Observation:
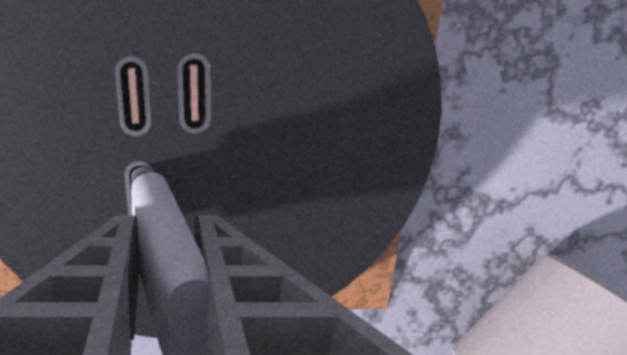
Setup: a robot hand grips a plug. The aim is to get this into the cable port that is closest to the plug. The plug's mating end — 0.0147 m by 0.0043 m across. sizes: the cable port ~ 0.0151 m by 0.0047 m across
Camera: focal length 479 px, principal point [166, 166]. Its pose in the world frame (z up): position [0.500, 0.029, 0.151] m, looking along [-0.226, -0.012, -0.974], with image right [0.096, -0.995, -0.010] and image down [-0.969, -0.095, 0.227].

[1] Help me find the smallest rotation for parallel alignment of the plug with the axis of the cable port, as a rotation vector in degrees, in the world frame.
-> [-12, -1, -2]
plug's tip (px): [141, 196]
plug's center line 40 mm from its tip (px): [185, 318]
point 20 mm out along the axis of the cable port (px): [136, 244]

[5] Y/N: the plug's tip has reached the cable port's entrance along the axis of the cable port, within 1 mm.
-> yes

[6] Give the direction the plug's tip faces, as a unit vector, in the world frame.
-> [0.18, 0.24, -0.95]

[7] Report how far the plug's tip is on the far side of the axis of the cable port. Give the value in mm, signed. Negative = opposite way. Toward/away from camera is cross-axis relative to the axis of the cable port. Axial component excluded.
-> -0.1
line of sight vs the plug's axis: 30°
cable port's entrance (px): [141, 195]
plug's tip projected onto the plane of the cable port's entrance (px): [141, 195]
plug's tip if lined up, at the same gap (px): [141, 196]
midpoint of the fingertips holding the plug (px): [166, 245]

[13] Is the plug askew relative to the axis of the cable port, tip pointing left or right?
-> left

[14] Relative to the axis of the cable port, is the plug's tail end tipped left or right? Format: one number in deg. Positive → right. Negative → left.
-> 12

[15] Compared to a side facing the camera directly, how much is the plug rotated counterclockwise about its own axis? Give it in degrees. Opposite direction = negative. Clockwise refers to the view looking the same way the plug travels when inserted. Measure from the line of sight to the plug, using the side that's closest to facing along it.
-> -16
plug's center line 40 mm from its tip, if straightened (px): [129, 321]

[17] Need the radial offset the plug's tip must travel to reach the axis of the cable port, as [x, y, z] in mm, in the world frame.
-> [-0.1, 0.1, 0.0]
